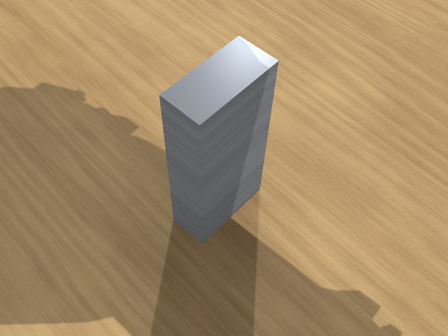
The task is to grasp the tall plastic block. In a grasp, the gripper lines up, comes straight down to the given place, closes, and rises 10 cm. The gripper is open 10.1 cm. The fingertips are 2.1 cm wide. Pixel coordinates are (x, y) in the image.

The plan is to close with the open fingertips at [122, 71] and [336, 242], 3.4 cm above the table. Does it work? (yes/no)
yes
